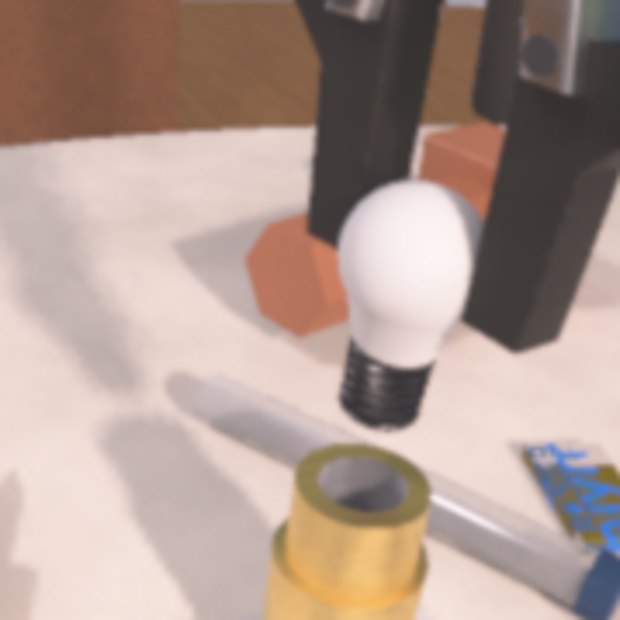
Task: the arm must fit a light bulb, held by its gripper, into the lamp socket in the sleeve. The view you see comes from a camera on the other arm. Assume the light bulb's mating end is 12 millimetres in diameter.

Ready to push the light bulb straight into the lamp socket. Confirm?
No. Tilt the light bulb's top 4 degrees left and 7 degrees away from the camera, pivoting on its bottom. Shift the light bulb 5 mm towards the camera. Then guide it straight in.
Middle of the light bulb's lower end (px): (378, 405)
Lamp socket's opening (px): (363, 483)
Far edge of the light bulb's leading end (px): (382, 380)
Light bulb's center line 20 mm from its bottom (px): (408, 288)
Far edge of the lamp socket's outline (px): (368, 457)
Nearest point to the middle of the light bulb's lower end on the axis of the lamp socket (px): (374, 424)
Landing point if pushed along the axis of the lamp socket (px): (367, 463)
